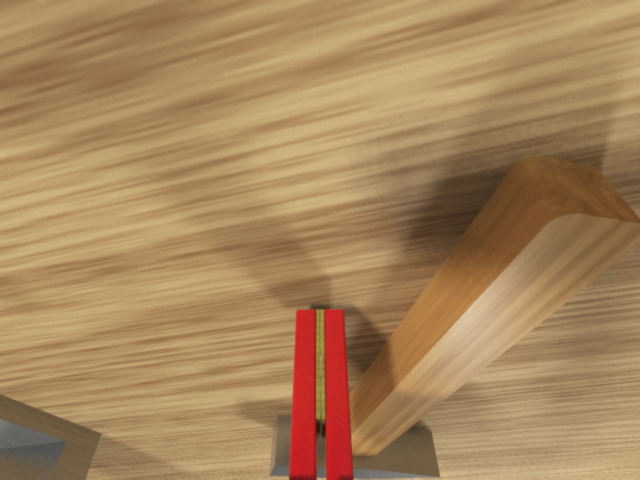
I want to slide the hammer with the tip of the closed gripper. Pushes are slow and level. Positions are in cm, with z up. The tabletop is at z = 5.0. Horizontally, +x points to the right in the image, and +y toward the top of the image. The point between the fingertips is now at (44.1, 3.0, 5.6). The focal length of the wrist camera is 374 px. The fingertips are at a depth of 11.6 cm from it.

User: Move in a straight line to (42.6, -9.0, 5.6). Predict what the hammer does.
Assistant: It slides, and turns counterclockwise by about 25° (seen from above).

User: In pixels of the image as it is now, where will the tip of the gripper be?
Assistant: (292, 436)

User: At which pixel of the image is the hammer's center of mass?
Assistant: (347, 442)

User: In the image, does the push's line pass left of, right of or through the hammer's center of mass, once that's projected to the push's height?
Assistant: Left of it

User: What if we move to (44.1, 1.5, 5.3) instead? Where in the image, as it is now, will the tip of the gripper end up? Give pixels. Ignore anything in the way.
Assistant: (320, 338)

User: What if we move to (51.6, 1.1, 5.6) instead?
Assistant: (534, 350)
